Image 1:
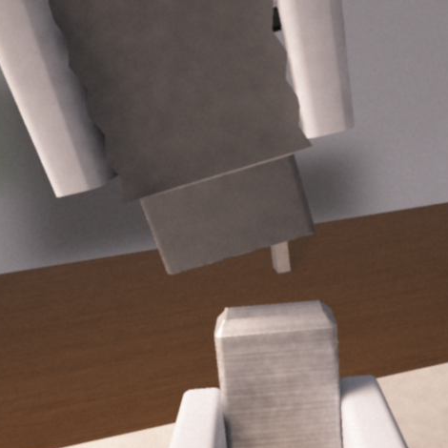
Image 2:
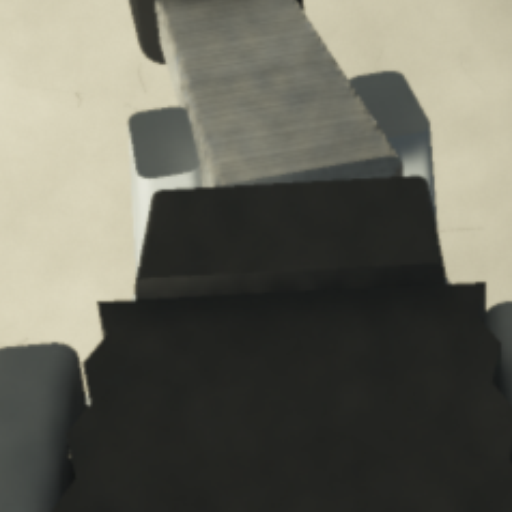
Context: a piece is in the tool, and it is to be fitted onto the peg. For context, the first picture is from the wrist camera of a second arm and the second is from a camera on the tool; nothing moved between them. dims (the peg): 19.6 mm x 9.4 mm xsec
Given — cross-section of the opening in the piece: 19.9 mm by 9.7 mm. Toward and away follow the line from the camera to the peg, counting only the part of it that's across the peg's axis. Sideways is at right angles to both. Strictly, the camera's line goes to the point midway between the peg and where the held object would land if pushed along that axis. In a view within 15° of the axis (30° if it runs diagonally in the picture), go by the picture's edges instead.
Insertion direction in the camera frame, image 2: [-0.19, -0.32, 0.93]
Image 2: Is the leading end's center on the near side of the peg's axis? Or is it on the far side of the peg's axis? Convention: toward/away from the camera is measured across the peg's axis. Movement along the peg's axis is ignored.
Near side
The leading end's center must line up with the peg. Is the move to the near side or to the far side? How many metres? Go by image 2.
0.0053 m to the far side
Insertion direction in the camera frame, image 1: [0.08, 0.97, 0.21]
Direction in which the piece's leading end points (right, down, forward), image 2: [0.02, -0.41, 0.91]
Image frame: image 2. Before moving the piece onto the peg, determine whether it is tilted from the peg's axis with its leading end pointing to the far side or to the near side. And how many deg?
1° to the near side
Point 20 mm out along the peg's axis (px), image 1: (264, 189)
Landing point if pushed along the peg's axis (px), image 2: (270, 190)
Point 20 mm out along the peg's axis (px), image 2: (370, 336)
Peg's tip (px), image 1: (273, 309)
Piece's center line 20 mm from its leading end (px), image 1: (204, 126)
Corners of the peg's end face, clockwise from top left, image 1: (225, 307), (321, 299), (326, 312), (222, 321)
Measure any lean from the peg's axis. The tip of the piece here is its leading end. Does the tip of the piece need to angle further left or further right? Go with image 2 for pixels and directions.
Further left
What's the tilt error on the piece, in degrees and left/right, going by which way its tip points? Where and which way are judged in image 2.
13° right
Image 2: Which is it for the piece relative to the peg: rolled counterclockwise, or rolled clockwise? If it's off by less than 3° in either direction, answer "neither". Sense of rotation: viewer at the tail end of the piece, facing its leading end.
neither
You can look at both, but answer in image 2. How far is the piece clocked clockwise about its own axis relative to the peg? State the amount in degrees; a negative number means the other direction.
1
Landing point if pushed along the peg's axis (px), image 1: (248, 302)
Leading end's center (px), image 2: (293, 247)
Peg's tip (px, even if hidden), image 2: (316, 220)
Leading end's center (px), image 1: (242, 241)
